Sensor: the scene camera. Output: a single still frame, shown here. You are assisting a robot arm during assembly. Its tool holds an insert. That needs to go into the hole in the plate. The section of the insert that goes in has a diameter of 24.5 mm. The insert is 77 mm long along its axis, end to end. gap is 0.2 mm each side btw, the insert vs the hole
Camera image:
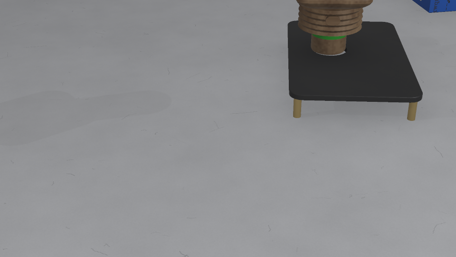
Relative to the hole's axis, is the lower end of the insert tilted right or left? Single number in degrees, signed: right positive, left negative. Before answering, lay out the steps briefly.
Lower end at (328, 48)
30 mm back along its center line: (330, 7)
If it were straight, that would be at (330, 7)
The difference has a component of 0.0 px left
At about 1.46 px/mm, that's 0.0 / 1.46 = 0.0 mm
Its tail end leans asin(0.0 / 30) = 0° that way
Answer: 0
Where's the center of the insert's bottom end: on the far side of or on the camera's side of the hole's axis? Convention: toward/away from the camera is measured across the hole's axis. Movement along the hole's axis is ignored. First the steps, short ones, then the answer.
Lower end at (328, 48), hole at (329, 48)
Gap along the axis ≈ 1.7 mm
Pushed straight in, it lands at (327, 50)
Its miss has a component of 2.0 px towards the camera
Scale that way ≈ 0.53 px/mm
Offset = 2.0 / 0.53 = 3.8 mm
Answer: camera's side
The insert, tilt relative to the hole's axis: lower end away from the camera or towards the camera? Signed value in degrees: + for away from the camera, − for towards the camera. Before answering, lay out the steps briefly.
If it were straight, the insert would be seen about 68° from end-on
It's seen about 68° from end-on
Its tail end leans 68 - 68 = 0°
Answer: 0
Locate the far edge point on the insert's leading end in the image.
(328, 42)
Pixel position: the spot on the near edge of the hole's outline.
(329, 55)
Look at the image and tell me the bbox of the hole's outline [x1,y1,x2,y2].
[312, 42, 347, 55]
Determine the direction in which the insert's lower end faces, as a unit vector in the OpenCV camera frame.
[0.01, 0.87, 0.49]
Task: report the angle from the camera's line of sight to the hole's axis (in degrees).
68°
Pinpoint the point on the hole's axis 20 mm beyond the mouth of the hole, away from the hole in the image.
(331, 22)
